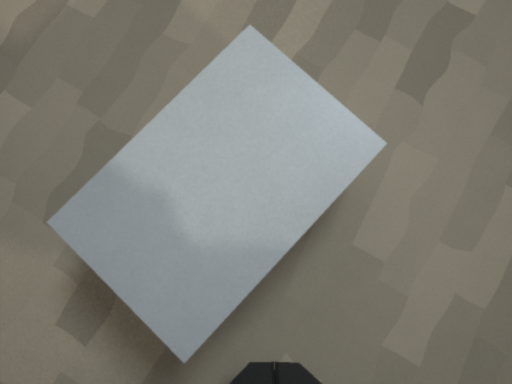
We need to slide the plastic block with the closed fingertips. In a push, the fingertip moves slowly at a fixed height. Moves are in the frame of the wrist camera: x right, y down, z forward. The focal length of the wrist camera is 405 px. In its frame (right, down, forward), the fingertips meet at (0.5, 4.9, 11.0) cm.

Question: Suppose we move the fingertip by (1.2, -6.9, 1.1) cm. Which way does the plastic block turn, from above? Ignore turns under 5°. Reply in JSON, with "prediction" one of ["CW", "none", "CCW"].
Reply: {"prediction": "CCW"}
